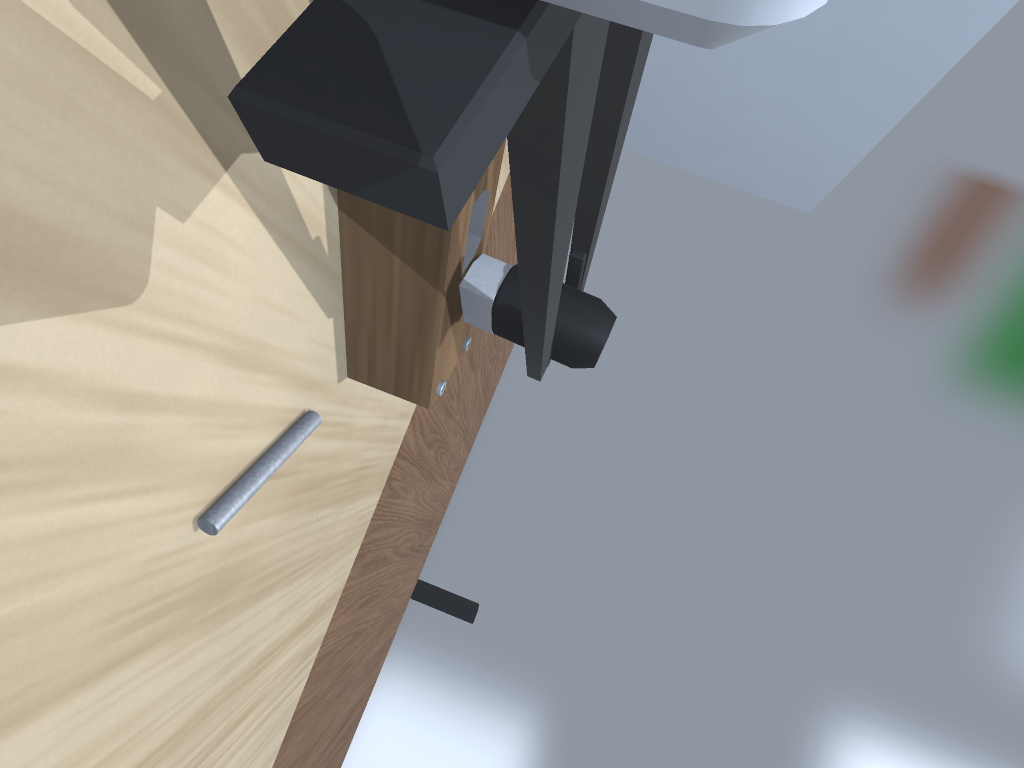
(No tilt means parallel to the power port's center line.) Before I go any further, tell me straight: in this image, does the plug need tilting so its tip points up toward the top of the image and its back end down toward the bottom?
No
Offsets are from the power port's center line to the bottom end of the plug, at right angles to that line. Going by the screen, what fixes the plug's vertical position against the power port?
Bring it higher
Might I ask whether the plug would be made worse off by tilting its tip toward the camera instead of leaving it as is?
No
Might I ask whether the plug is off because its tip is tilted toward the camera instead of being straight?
No
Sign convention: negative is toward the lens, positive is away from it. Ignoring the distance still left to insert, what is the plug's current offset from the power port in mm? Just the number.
12.7
